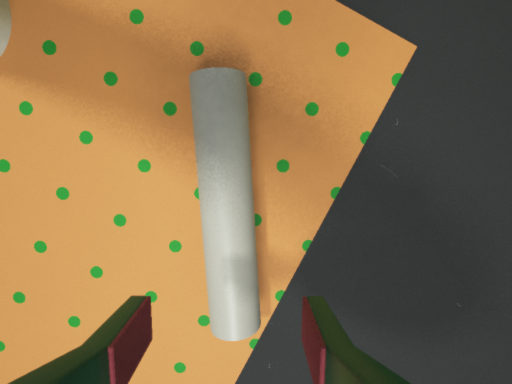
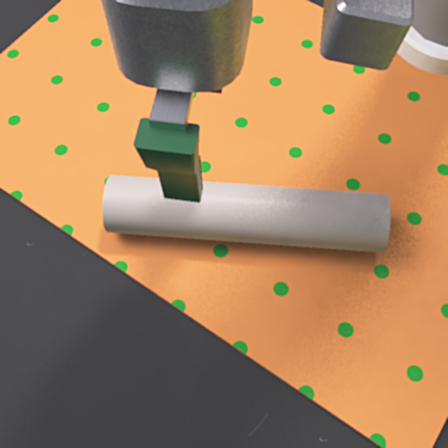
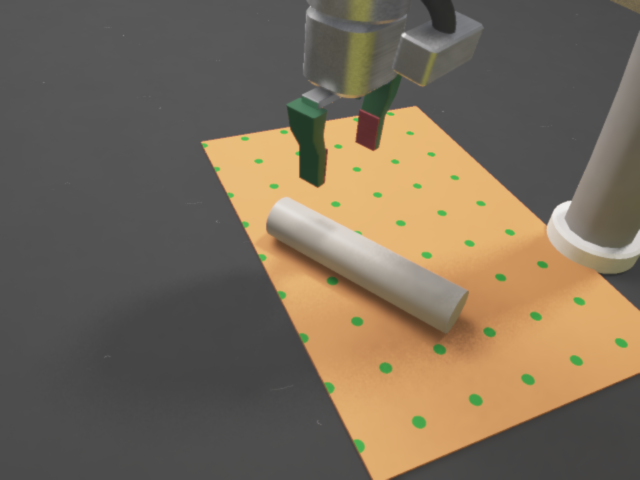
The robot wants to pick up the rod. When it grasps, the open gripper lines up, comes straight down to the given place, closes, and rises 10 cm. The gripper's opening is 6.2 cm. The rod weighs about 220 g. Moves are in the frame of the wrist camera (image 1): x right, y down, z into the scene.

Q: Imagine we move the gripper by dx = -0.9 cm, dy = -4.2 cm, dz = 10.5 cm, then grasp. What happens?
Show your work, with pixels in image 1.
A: Open fingertips: (191, 203) and (268, 204)
Their height above the table: 0.6 cm
Way in: clear.
The fingers overlap it by 3.4 cm from their tips.
Width at the pads: 4.0 cm
Once gripped, the pads press on it head-on.
Weight: about 220 g
Center of mass: (227, 207), 0.1 cm horizontally from the middle of where it's gripped
The pads can hold that.
Answer: It's held firmly, and lifts cleanly.
